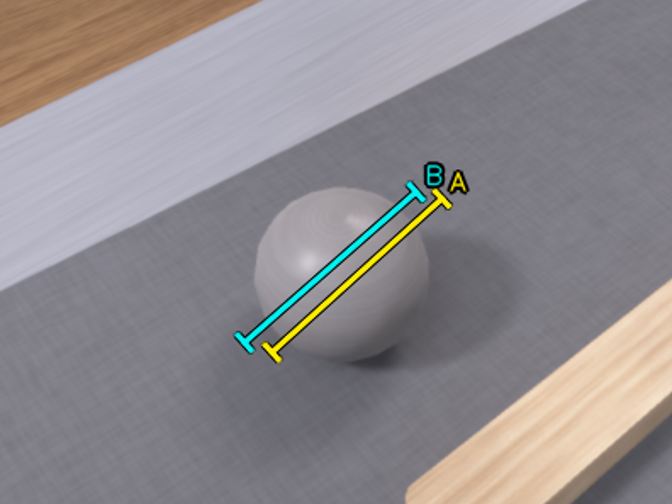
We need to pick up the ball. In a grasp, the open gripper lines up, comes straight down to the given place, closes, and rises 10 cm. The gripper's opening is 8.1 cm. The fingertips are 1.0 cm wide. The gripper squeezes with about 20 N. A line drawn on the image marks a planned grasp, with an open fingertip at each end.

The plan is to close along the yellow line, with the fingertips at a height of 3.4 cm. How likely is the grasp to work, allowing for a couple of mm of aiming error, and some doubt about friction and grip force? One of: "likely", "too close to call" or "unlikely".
likely
